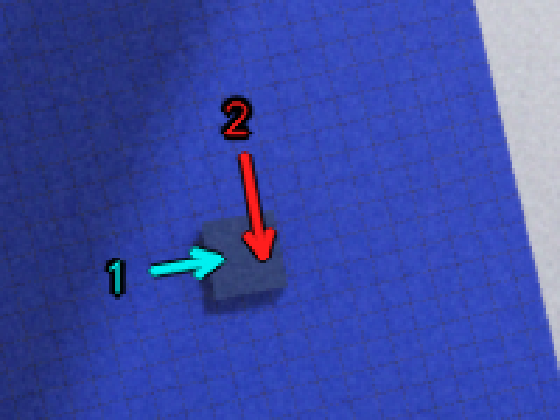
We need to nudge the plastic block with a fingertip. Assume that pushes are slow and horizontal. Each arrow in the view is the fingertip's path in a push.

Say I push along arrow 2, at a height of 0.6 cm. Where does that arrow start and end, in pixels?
From (244, 156) to (263, 255)

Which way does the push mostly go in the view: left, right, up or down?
down

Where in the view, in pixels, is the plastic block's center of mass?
(245, 254)

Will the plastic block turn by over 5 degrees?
Yes.
